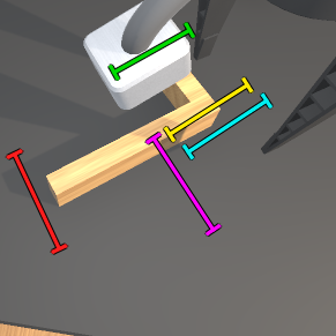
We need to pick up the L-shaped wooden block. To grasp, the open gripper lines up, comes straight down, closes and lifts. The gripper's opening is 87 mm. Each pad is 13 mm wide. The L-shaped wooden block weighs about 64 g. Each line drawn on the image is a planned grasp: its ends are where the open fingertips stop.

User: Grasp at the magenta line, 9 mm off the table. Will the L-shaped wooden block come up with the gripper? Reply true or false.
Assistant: false
